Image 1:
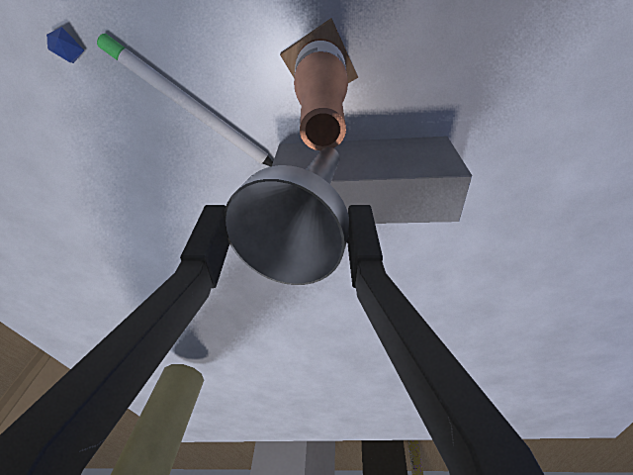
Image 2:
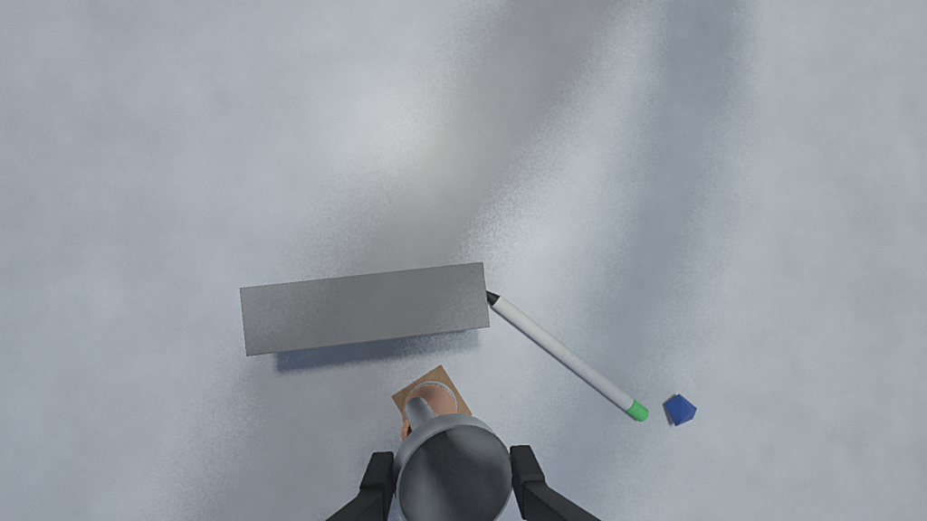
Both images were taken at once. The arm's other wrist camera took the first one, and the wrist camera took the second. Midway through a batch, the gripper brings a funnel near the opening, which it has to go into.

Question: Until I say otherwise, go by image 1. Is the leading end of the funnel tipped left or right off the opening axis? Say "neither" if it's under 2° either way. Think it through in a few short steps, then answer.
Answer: Leading end at (329, 157)
50 mm back along its center line: (300, 207)
If it were straight, that would be at (333, 231)
The difference has a component of 31.5 px left
At about 2.69 px/mm, that's 31.5 / 2.69 = 11.7 mm
Its rear end leans asin(11.7 / 50) = 14° that way, so its leading end points right
Answer: right

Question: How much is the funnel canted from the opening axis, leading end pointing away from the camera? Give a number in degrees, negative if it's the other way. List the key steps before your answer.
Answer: Leading end at (329, 157)
50 mm back along its center line: (300, 207)
If it were straight, that would be at (333, 231)
The difference has a component of 21.1 px toward the camera
At about 1.95 px/mm, that's 21.1 / 1.95 = 10.8 mm
Its rear end leans asin(10.8 / 50) = 12° that way, so its leading end points away from the camera
Answer: +12

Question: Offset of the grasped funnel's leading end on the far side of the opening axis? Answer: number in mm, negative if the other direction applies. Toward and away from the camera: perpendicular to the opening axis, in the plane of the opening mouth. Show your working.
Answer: Image 1: leading end at (329, 157), opening at (322, 130)
Image 2: leading end at (416, 408), opening at (424, 434)
Let g be the gap along the axis, d the offset away from image 1's camera, and s the offset to the right in image 1
s ≈ 2.3 mm
In image 1 it looks 12.9 mm out along the axis: 0.47 g + 0.88 d - 0.01 s = 12.9
In image 2 it looks -10.1 mm out along the axis: 0.21 g - 0.92 d + 0.33 s = -10.1
Solving: g = 3.8 mm, d = 12.7 mm
Answer: +12.7
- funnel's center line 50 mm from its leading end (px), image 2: (442, 457)
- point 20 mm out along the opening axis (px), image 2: (422, 444)
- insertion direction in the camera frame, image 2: [-0.03, 0.13, 0.99]
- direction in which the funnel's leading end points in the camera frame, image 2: [-0.28, -0.06, 0.96]
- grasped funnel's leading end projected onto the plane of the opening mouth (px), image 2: (417, 406)
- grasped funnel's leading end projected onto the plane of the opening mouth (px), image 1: (328, 153)
